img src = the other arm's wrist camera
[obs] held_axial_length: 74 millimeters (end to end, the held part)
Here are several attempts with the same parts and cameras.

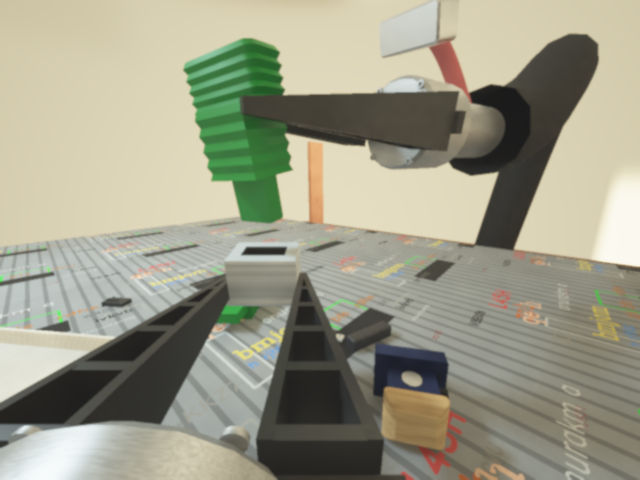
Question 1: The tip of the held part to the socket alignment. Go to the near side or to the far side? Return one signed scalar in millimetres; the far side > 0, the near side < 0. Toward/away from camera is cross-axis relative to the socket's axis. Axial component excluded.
-0.1
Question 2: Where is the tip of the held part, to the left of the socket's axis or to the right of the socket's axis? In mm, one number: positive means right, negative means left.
0.0
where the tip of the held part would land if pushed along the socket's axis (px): (264, 250)

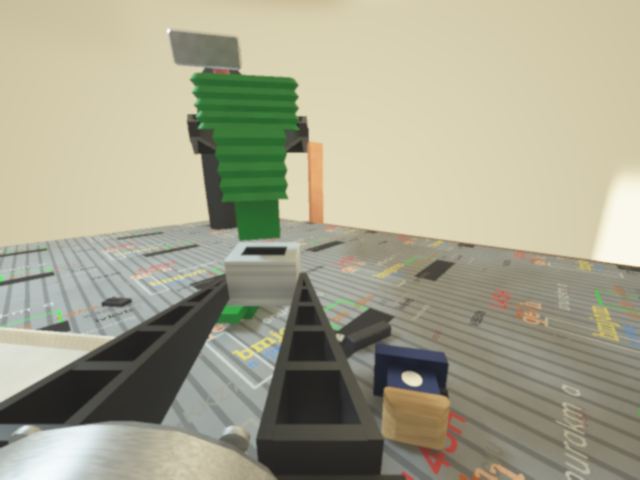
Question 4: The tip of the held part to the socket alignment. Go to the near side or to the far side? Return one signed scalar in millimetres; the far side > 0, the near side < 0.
0.5
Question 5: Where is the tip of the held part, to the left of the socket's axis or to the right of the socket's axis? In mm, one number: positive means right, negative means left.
-1.8
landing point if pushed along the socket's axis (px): (261, 251)

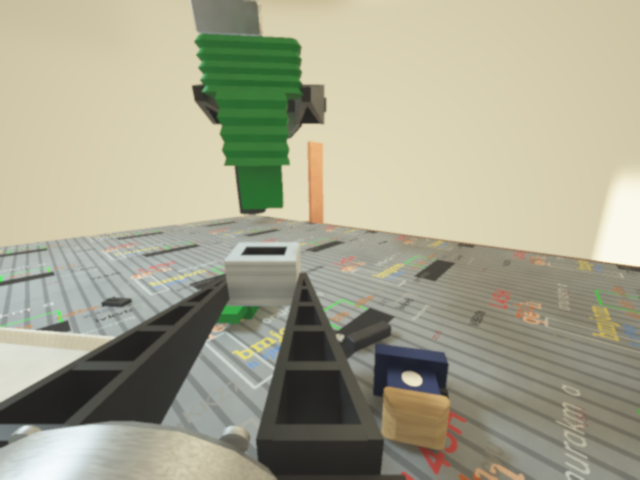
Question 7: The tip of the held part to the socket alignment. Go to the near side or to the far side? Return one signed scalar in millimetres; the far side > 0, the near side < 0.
-5.6
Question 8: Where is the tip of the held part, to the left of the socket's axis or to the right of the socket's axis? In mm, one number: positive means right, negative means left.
1.5
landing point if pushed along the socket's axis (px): (267, 246)

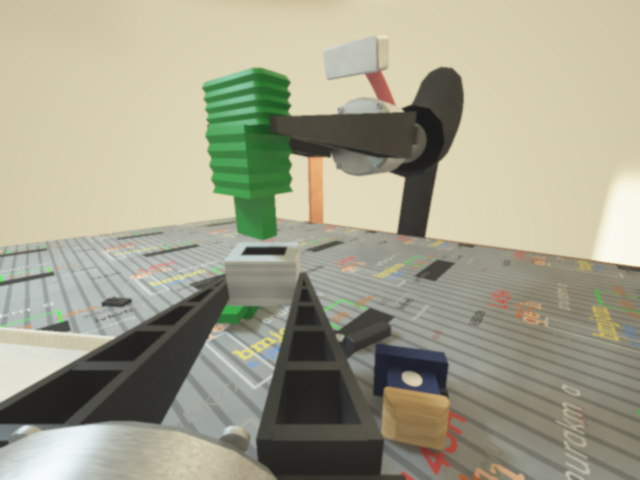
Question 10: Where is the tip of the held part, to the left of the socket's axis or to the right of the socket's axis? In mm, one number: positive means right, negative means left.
-3.4
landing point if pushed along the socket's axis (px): (258, 250)

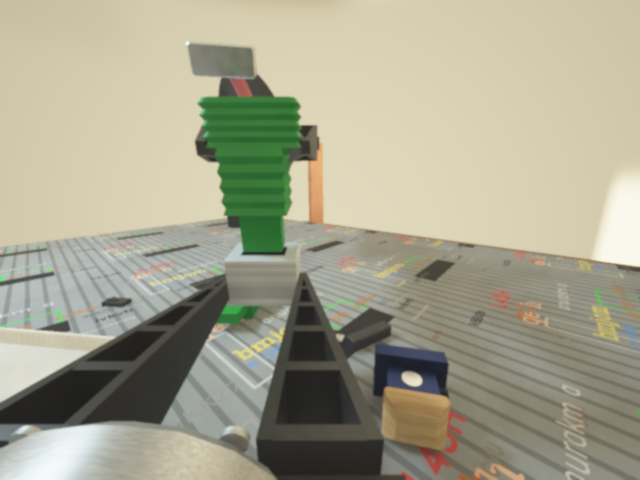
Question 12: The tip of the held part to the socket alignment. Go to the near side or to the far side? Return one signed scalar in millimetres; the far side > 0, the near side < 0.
-0.1
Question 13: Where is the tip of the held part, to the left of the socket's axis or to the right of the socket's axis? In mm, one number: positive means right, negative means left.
0.1
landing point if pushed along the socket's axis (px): (265, 250)

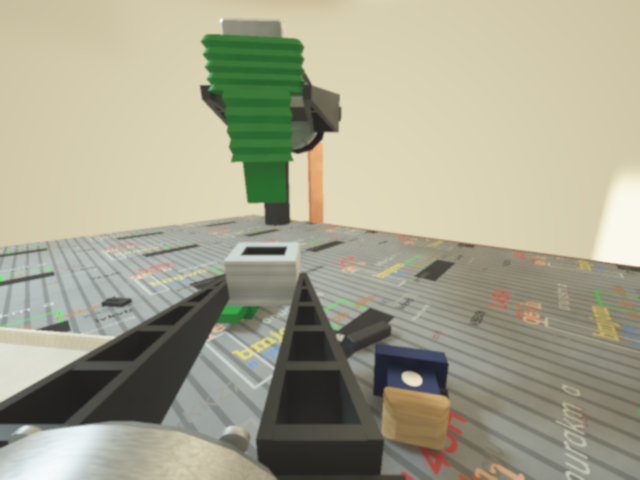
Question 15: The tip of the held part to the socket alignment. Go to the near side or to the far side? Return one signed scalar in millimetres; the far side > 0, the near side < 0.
-12.3
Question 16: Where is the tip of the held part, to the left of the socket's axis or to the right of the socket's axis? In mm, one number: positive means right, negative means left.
3.8
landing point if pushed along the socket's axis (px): (270, 242)

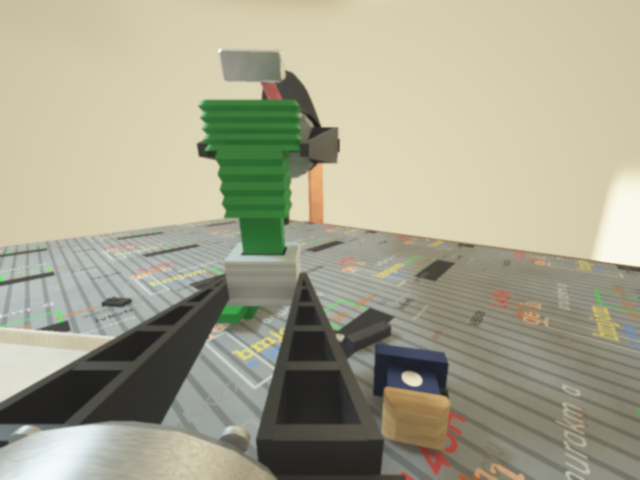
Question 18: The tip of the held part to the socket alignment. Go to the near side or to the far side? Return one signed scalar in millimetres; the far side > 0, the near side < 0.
0.0
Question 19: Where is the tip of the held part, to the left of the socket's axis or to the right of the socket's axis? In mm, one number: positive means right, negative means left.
0.0
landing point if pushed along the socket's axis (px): (264, 250)

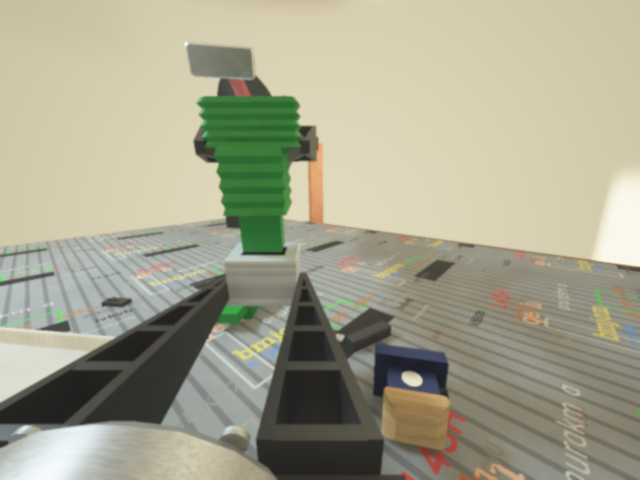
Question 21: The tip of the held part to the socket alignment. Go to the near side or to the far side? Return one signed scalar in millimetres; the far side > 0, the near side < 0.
0.1
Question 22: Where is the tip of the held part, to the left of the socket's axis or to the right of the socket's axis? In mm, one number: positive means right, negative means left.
0.0
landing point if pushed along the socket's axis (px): (264, 250)
